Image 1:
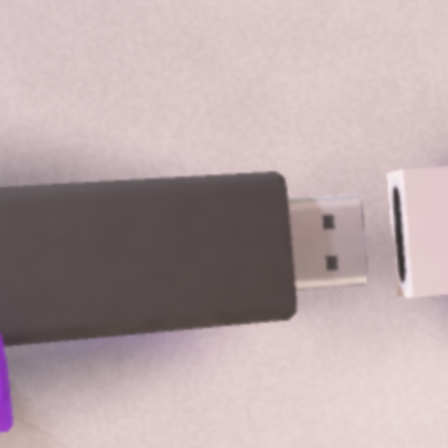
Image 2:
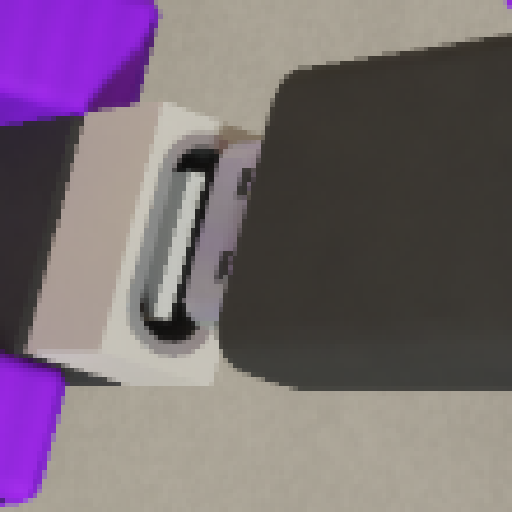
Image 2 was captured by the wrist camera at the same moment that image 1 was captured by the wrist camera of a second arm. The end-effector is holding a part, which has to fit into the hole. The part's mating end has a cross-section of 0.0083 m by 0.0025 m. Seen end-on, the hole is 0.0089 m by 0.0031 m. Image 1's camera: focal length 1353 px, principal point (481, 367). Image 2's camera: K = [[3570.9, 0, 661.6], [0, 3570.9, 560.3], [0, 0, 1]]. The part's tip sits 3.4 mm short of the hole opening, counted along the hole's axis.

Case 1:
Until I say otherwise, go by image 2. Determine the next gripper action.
It's lined up and straight, so guide it straight in.
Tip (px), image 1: (363, 240)
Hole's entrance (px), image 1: (399, 234)
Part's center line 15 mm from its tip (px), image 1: (195, 252)
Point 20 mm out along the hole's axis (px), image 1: (177, 250)
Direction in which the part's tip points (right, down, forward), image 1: [0.95, -0.10, 0.31]
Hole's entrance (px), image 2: (187, 244)
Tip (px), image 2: (224, 236)
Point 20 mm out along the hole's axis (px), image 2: (413, 228)
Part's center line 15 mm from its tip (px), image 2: (393, 221)
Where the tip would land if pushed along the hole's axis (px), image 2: (189, 238)
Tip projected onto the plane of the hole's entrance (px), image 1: (399, 237)
